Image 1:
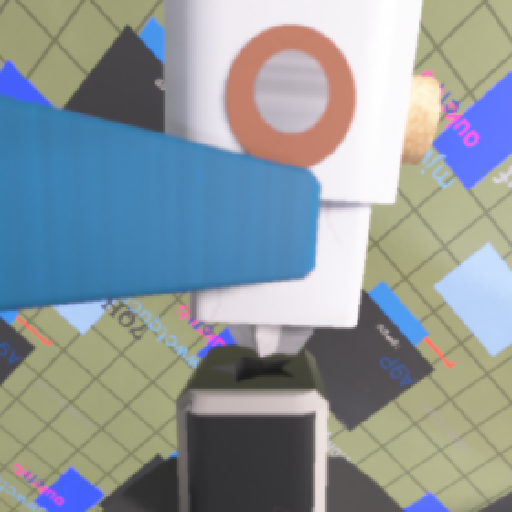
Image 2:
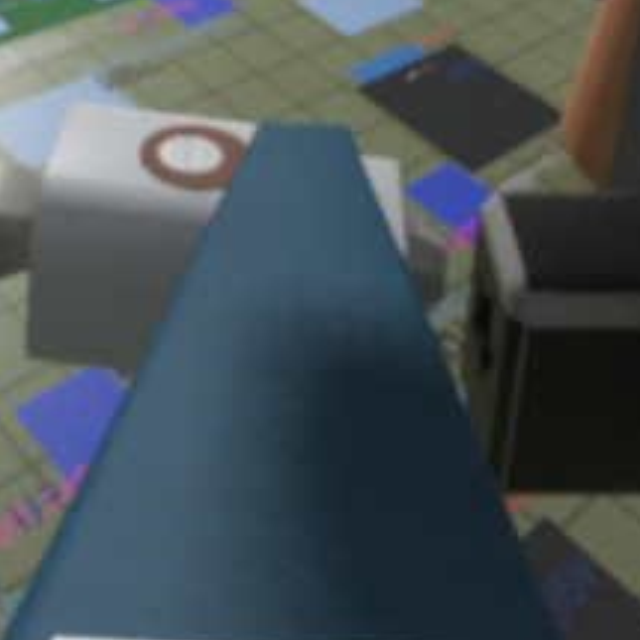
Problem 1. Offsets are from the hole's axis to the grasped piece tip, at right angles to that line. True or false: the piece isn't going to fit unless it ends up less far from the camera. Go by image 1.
False

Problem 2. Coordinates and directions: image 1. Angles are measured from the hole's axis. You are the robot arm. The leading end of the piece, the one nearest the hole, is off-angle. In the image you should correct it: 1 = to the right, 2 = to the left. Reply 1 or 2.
1

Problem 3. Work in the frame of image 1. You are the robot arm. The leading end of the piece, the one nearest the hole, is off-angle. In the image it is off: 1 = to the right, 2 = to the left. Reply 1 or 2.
2

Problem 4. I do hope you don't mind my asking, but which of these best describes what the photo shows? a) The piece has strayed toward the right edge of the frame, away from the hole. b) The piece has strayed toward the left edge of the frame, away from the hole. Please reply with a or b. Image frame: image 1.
a

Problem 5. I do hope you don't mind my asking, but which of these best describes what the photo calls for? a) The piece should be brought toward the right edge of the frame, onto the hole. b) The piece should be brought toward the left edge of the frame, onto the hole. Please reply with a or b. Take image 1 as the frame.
b

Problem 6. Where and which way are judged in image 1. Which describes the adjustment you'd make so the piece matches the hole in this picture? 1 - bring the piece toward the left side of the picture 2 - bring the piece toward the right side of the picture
1

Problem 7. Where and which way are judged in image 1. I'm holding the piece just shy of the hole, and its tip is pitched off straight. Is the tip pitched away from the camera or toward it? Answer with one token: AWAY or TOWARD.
AWAY

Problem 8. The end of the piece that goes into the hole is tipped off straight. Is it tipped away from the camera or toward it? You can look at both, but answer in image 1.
away
